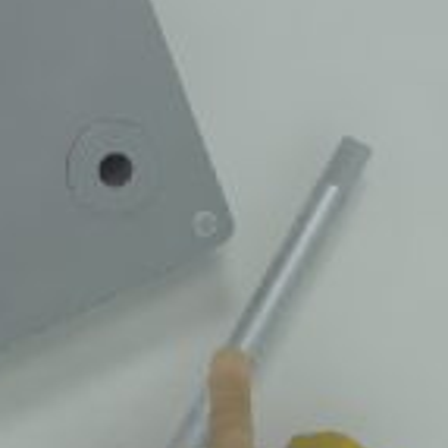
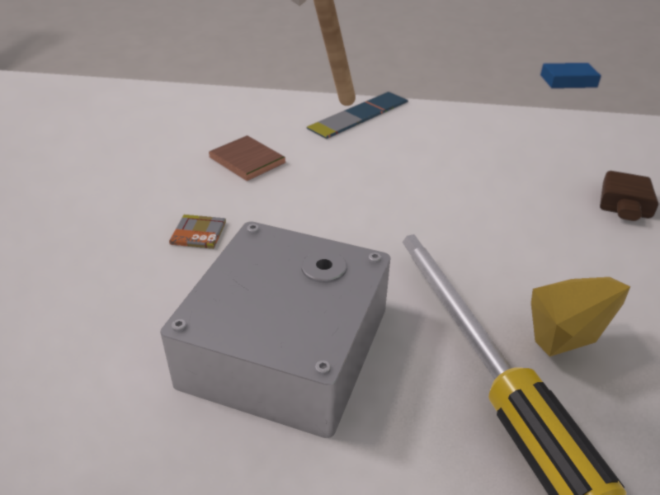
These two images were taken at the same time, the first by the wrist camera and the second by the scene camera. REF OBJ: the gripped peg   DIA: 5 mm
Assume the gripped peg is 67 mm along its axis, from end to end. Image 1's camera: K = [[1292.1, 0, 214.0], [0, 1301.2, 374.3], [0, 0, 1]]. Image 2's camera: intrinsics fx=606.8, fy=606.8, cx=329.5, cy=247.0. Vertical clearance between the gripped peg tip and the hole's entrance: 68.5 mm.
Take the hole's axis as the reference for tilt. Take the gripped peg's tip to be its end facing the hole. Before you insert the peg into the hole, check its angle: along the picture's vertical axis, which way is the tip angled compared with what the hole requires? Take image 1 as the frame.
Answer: Down

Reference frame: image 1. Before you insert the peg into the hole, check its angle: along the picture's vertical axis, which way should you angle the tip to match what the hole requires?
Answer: Up

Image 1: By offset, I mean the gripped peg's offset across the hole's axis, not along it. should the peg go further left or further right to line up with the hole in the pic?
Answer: further right

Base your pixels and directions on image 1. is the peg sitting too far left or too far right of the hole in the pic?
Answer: too far left

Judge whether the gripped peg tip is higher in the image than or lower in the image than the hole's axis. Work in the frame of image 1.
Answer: lower

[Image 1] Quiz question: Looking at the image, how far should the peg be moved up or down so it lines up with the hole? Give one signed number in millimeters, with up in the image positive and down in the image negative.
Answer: +10.2 mm

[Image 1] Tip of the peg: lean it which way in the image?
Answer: Left

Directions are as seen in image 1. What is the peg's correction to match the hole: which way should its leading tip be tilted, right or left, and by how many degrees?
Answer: Left, 18 degrees

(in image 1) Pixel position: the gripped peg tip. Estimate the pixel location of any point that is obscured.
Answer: (229, 358)

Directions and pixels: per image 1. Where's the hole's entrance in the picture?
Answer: (115, 170)

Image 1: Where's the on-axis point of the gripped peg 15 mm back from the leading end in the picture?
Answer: (230, 399)

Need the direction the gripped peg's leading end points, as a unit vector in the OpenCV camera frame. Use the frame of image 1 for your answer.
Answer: [0.00, -0.33, 0.94]

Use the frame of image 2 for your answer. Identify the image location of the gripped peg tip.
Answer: (348, 104)

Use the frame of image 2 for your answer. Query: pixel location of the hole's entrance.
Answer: (324, 264)

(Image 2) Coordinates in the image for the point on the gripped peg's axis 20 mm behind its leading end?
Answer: (334, 44)

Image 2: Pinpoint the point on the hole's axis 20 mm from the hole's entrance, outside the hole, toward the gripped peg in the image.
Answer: (324, 221)

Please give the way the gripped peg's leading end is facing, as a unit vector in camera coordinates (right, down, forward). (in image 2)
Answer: [0.22, 0.61, 0.76]

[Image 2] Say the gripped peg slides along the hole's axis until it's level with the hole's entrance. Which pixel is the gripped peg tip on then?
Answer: (342, 278)

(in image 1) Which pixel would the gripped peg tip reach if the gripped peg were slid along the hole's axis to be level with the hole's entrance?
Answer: (108, 227)

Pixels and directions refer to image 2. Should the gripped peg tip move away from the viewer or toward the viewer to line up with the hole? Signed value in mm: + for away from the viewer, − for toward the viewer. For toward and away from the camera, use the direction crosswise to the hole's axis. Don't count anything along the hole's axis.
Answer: 7.7

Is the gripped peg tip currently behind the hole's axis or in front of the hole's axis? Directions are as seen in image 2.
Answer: in front
